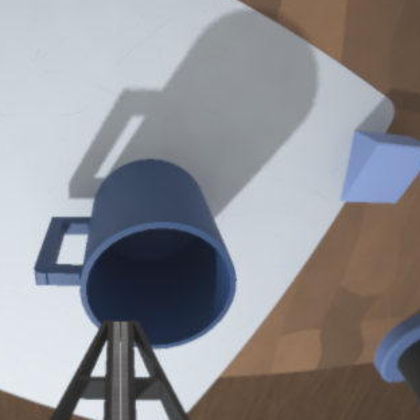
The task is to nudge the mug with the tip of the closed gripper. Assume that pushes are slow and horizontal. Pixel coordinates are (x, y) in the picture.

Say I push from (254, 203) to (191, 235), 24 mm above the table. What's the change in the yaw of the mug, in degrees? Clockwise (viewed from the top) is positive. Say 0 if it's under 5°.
19
